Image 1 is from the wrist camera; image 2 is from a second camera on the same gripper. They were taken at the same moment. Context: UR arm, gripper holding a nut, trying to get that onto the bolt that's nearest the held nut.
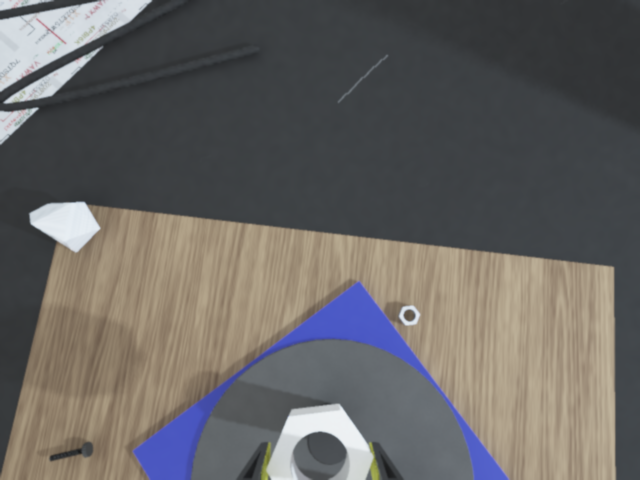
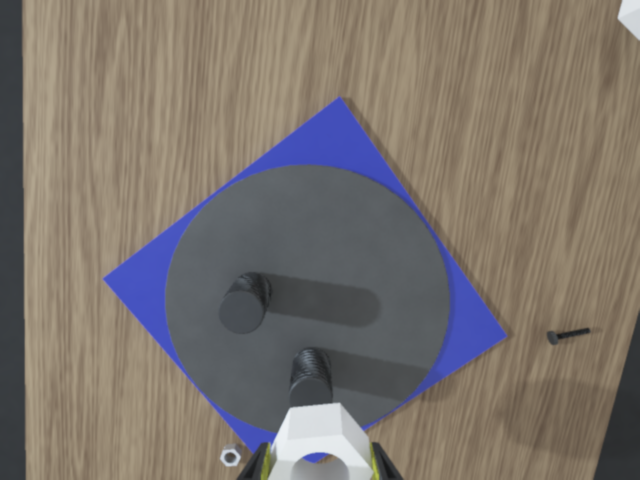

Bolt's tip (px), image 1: [329, 441]
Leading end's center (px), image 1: [319, 451]
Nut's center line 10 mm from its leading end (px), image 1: [319, 458]
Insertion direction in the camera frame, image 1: [0.00, 0.18, 0.98]
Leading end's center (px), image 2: [320, 441]
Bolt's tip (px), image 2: [310, 398]
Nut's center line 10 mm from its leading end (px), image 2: [320, 461]
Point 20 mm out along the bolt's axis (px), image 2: [309, 427]
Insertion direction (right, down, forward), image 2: [0.00, -0.18, 0.98]
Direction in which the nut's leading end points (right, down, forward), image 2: [0.00, -0.25, 0.97]
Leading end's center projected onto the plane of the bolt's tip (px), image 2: [319, 405]
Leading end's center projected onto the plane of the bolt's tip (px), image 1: [320, 433]
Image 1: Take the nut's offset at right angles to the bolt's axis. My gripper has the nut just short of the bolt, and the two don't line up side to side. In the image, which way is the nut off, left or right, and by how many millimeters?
Left, 4.0 mm
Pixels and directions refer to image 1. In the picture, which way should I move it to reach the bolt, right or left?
right
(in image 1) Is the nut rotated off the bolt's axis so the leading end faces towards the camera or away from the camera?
Away
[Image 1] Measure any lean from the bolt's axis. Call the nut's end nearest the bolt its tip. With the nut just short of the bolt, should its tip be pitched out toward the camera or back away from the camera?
Out toward the camera
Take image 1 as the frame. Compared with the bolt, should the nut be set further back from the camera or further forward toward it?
Further back
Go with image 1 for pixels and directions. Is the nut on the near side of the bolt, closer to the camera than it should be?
Yes
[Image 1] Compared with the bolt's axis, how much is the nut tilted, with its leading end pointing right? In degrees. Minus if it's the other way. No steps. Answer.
-0.2
